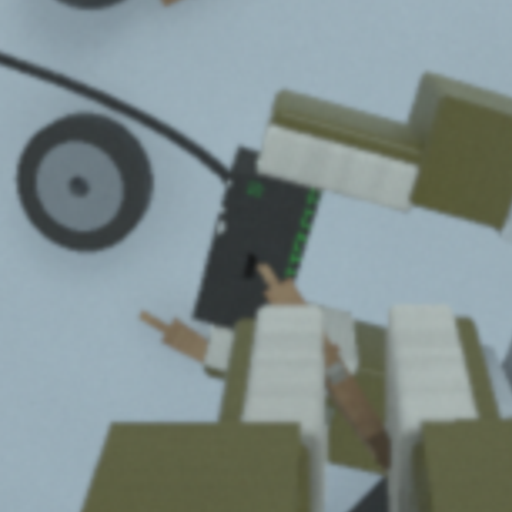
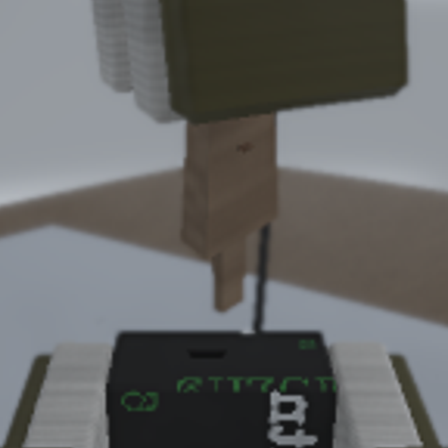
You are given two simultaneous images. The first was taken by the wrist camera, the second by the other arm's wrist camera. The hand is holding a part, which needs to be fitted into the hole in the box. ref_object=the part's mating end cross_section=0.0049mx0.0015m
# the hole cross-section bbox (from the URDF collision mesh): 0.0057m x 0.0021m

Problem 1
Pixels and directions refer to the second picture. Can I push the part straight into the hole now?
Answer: Not yet. Tilt the part's back end 20.9° away from the viewer, pivoting on its tip. Roll it 40.8° clockwise, as seen from its back end. Shift the part 3.1 mm to the left and 2.7 mm away from the viewer. Then guide it straight in.

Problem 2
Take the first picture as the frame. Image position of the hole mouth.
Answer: [250, 267]

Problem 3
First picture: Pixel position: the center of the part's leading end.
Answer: [267, 274]

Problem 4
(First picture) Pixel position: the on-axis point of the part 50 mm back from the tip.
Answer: [383, 448]

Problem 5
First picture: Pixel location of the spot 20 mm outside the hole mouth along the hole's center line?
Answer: [243, 311]

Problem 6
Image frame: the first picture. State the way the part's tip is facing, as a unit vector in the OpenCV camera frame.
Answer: [-0.35, -0.44, 0.83]

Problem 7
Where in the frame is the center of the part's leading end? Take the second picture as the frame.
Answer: [230, 304]

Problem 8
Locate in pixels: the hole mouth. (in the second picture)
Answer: [207, 354]

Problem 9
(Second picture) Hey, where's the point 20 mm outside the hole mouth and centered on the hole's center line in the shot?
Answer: [207, 222]

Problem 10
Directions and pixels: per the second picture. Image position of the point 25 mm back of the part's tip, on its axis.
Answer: [231, 153]

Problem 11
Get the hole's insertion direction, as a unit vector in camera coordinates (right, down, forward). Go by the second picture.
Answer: [0.00, 0.89, 0.45]

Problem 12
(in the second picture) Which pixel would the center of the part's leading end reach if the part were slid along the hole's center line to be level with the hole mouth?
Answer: [229, 364]

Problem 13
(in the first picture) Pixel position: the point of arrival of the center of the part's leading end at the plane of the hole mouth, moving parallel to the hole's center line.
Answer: [269, 256]
